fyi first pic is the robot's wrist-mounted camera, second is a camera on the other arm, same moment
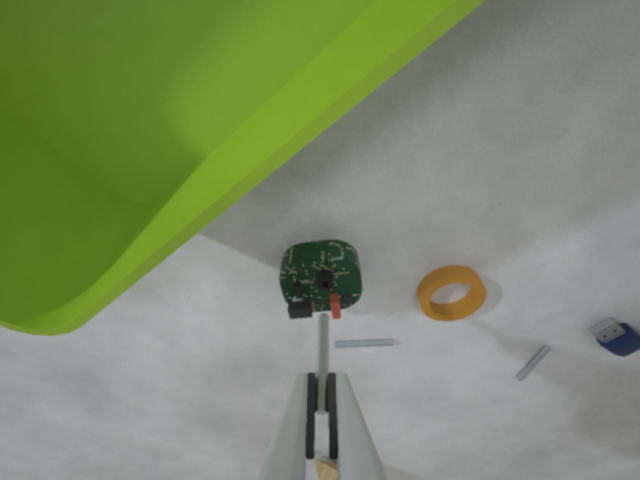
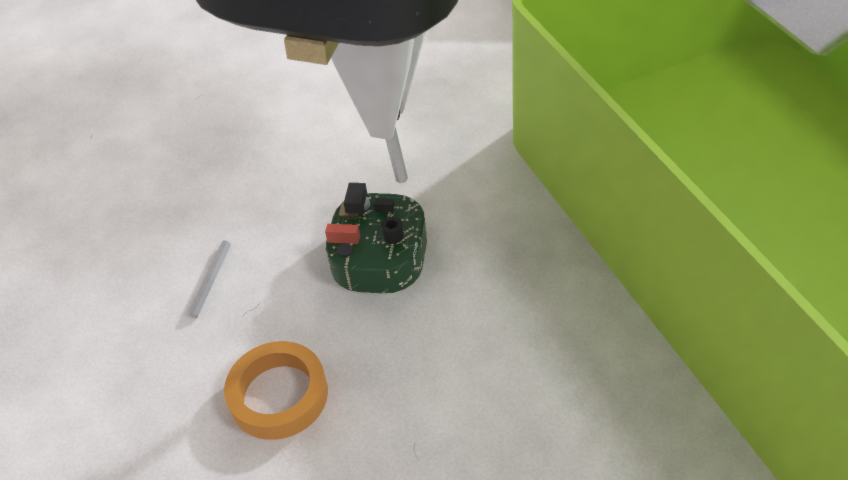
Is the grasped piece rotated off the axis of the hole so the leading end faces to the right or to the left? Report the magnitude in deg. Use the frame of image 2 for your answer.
5° right
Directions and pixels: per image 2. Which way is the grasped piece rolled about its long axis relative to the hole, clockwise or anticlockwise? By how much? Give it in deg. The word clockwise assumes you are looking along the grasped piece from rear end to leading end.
8° clockwise
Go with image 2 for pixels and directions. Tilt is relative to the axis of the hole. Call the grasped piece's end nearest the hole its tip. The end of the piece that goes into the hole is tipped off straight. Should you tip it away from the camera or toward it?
away
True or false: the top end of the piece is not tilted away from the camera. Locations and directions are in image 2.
False
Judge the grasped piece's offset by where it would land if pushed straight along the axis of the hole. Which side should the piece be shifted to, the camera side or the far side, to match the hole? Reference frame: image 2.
The far side, 1.1 mm.
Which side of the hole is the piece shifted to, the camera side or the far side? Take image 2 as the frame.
The camera side, 1.1 mm.
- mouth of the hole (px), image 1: (325, 284)
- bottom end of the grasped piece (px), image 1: (323, 315)
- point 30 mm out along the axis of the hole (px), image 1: (326, 347)
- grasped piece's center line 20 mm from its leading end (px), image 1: (322, 370)
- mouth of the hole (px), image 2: (391, 224)
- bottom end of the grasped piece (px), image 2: (402, 179)
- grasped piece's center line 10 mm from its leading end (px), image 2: (396, 155)
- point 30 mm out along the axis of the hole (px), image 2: (381, 157)
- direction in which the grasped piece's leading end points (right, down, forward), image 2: [0.17, 0.70, 0.69]
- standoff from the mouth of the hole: 20.6 mm
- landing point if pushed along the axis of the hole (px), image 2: (408, 224)
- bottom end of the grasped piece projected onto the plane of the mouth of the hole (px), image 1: (323, 275)
